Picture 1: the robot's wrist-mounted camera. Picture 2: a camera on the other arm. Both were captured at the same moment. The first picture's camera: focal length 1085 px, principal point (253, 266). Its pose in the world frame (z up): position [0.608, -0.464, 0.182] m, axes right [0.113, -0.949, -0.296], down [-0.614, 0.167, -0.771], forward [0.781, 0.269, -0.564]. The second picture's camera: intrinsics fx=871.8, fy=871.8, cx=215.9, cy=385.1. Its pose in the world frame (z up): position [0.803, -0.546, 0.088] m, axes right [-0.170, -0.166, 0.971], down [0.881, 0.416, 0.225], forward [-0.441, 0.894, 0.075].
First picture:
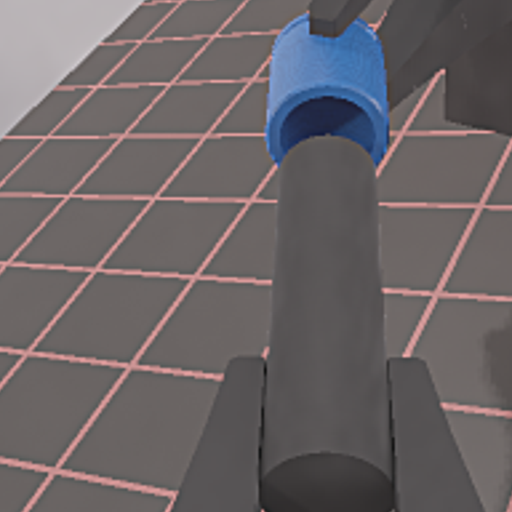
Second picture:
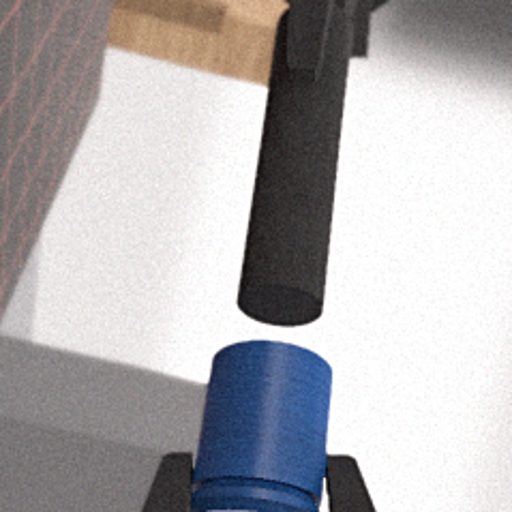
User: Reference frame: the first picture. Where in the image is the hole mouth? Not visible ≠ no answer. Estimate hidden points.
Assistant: (327, 137)
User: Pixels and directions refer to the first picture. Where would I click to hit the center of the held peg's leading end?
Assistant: (327, 176)
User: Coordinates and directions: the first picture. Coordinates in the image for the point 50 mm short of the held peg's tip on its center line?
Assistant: (326, 455)
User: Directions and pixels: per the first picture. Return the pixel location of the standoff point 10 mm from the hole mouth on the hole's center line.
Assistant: (327, 177)
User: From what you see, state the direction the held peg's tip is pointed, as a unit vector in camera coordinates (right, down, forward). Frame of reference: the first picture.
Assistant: [0.05, -0.64, 0.77]
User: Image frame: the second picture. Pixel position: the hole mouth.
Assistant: (272, 365)
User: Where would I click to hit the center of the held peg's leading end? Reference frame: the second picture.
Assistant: (279, 307)
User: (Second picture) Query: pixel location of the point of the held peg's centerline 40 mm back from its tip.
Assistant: (305, 99)
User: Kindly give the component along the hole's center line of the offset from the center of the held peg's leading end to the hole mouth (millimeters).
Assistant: 10 mm
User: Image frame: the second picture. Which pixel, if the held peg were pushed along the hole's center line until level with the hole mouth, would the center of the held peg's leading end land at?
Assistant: (272, 365)
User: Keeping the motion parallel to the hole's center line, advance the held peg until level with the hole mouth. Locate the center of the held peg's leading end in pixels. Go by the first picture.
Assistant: (327, 138)
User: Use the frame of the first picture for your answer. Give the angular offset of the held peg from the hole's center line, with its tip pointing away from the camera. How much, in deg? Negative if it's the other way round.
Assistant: 0
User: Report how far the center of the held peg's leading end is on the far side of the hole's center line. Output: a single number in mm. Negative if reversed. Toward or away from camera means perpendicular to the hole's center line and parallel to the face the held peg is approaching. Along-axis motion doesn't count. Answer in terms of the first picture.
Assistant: 0
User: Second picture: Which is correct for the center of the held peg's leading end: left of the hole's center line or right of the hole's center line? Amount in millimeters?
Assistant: 0 mm
